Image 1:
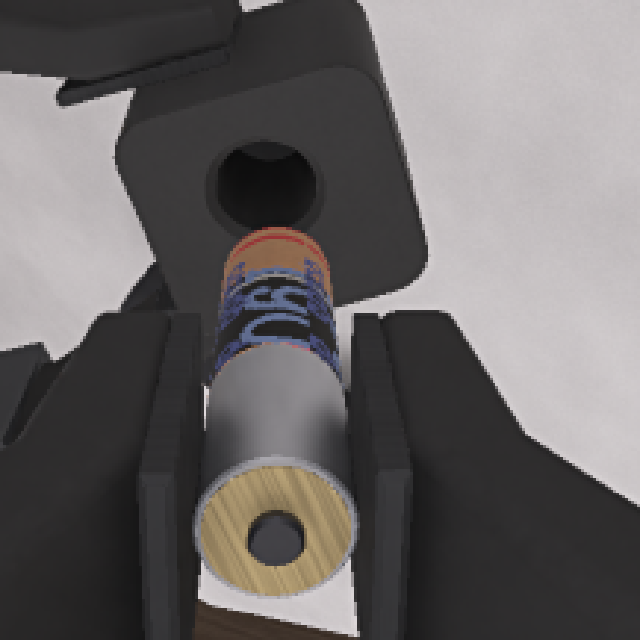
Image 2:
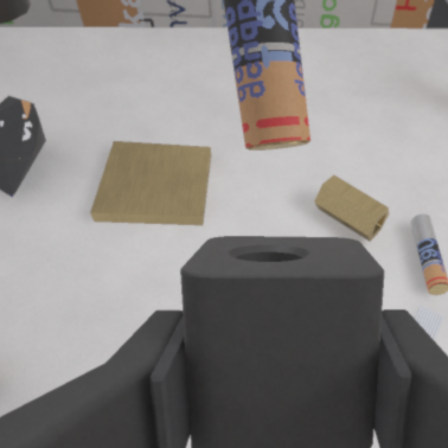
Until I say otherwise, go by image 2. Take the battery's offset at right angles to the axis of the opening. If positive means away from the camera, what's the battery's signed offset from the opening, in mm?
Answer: +1.0 mm

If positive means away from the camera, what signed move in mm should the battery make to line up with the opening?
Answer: -1.0 mm

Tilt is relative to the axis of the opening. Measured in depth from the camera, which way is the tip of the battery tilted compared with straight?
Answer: Toward the camera

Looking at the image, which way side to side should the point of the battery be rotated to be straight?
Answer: Left

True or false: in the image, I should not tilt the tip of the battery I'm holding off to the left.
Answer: False

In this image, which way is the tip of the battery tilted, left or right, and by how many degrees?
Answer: Right, 8 degrees

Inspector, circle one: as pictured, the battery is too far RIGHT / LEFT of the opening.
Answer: Right
